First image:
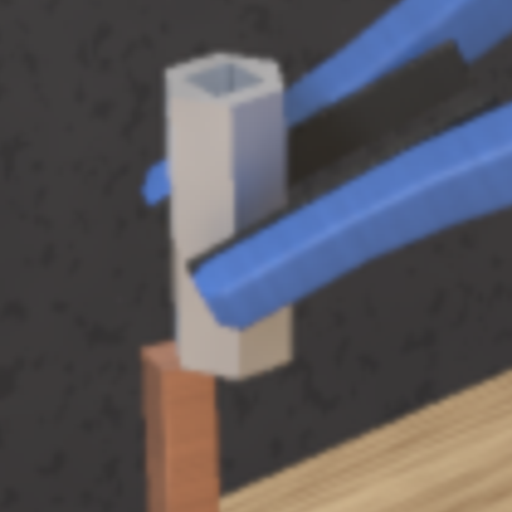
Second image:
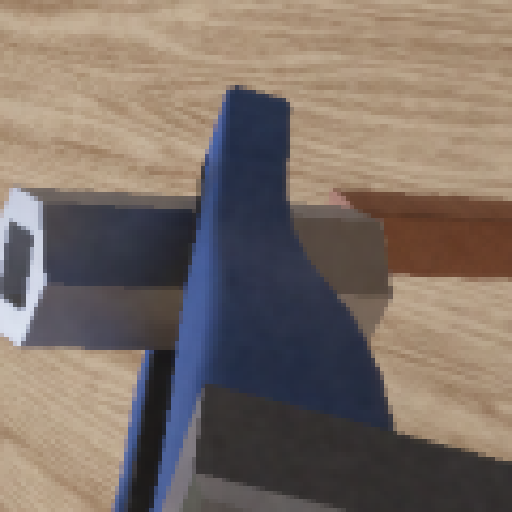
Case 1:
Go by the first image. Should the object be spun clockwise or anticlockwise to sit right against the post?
clockwise
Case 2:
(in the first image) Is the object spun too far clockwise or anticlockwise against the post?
anticlockwise
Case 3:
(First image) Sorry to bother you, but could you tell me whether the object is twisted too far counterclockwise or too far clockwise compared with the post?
Counterclockwise
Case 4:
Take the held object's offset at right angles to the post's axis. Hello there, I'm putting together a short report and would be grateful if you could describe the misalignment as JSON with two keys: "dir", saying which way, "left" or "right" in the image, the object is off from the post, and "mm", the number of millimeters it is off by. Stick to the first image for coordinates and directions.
{"dir": "right", "mm": 6}
